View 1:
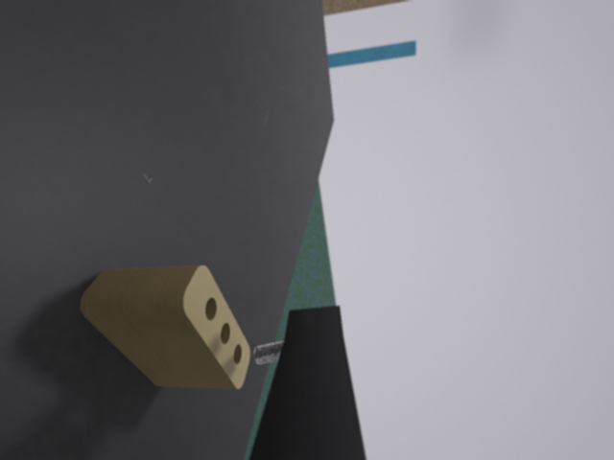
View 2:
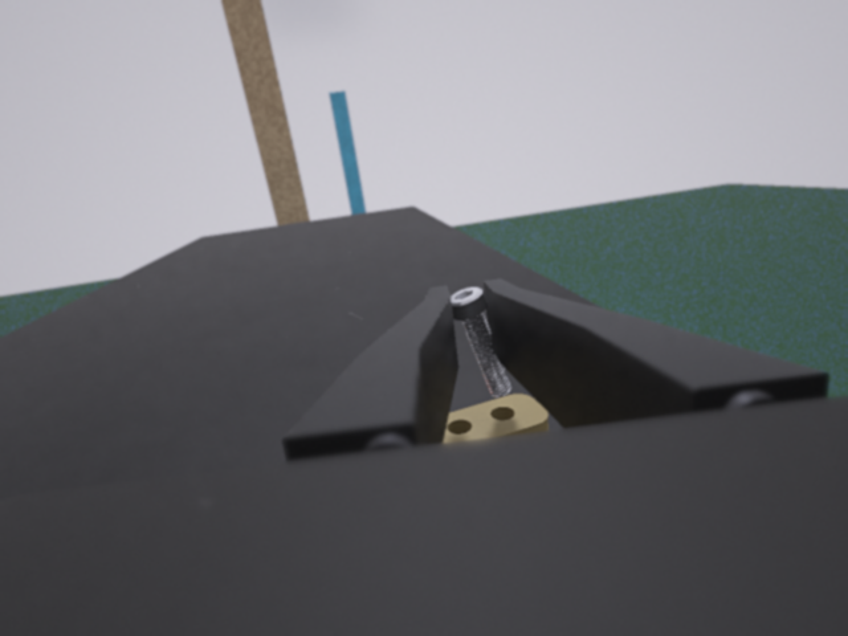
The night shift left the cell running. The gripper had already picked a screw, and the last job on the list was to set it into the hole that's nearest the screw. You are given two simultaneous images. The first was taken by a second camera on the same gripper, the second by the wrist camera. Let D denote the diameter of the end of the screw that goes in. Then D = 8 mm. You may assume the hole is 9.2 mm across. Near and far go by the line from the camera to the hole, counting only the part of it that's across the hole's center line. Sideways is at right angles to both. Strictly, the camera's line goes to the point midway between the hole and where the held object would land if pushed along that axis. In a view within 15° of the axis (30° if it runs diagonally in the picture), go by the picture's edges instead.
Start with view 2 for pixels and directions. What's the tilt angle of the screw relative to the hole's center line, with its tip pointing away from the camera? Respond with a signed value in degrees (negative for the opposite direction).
3

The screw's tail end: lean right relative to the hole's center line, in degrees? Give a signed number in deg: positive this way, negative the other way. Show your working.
Tip at [501, 390]
30 mm back along its center line: [473, 320]
If it were straight, that would be at [495, 314]
The difference has a component of 22.2 px left
At about 2.96 px/mm, that's 22.2 / 2.96 = 7.5 mm
Its tail end leans asin(7.5 / 30) = 14° that way, so its tip points right
So: -14
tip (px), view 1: [257, 355]
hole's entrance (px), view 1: [237, 354]
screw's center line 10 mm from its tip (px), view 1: [276, 351]
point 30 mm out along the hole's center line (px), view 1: [299, 355]
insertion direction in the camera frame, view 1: [-0.98, 0.05, 0.17]
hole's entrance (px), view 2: [502, 413]
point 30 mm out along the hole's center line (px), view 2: [497, 340]
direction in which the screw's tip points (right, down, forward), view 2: [0.37, 0.86, 0.37]
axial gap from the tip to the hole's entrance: 10.2 mm
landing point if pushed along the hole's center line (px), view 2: [502, 414]
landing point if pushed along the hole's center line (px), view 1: [237, 355]
